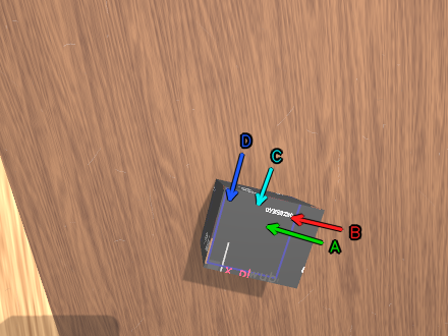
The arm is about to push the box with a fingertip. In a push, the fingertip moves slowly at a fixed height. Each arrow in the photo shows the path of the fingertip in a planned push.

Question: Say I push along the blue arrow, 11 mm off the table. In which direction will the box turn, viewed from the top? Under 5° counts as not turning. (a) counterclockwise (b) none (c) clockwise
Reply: a
